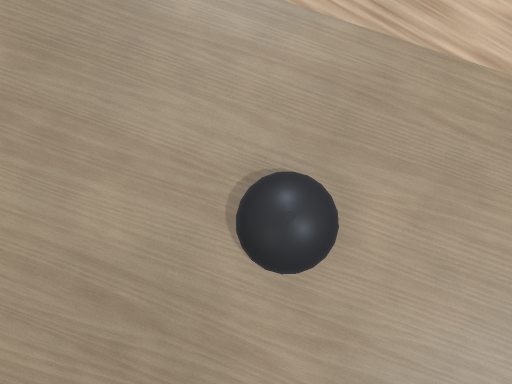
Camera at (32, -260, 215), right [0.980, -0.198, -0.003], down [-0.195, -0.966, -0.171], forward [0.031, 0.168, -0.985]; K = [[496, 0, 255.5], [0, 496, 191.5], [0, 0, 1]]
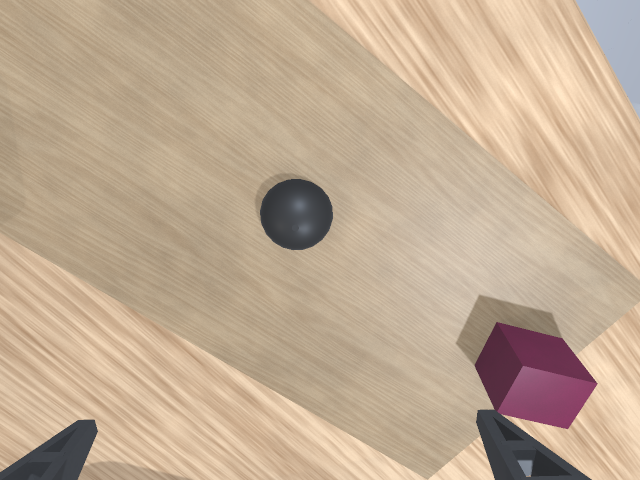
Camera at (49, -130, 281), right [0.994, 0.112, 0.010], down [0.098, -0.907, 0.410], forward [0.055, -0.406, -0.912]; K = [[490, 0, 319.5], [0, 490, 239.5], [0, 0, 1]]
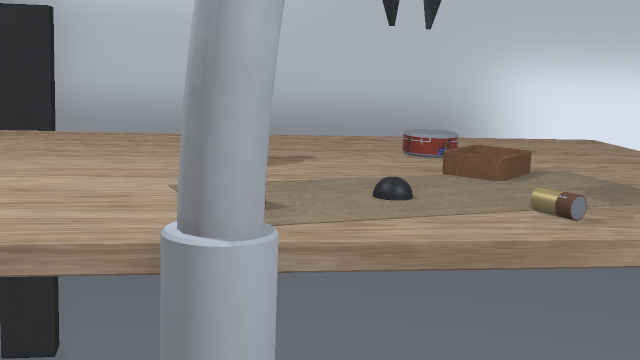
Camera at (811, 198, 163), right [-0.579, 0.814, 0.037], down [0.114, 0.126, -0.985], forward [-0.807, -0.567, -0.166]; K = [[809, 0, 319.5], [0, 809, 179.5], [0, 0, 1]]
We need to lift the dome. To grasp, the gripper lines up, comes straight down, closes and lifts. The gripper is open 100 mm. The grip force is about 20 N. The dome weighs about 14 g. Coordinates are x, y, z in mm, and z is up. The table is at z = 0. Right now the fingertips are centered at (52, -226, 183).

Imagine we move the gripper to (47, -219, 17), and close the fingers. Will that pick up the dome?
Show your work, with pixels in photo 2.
Open fingertips: (206, 193) and (383, 189)
Their height above the table: 17 mm
Way in: clear.
Between the pads: nothing. They close 4 mm to the side of it.
Answer: No.

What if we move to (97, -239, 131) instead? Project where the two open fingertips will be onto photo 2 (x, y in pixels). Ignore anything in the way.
(277, 356) and (544, 349)

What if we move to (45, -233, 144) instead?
(123, 354) and (418, 346)

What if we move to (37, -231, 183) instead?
(42, 436) and (419, 427)

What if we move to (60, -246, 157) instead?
(159, 413) and (463, 405)
